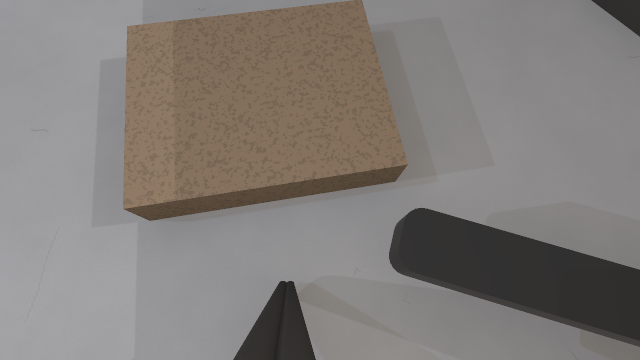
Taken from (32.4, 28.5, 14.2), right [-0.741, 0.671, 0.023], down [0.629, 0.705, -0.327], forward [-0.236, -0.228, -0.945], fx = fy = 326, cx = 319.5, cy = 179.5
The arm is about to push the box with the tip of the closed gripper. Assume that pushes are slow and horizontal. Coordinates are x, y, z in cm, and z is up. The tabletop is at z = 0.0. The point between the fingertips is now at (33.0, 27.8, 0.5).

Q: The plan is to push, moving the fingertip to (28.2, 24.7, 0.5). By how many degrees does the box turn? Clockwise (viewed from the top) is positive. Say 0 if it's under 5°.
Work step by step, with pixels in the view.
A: The push goes from (287, 289) to (324, 162).
In the view, it goes mostly up.
The center of mass is at (261, 104). Projected to the push's height, it's at (263, 111).
The push's line passes right of the center of mass.
Pushing up, right of the center of mass, turns it counterclockwise.
Answer: -12
